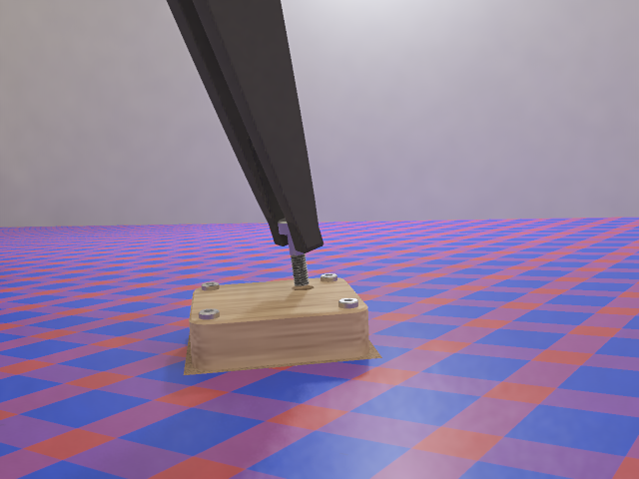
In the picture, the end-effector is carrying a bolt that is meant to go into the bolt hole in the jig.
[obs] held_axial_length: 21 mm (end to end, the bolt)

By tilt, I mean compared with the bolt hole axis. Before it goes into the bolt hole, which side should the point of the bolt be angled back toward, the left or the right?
It should be angled back toward the left.
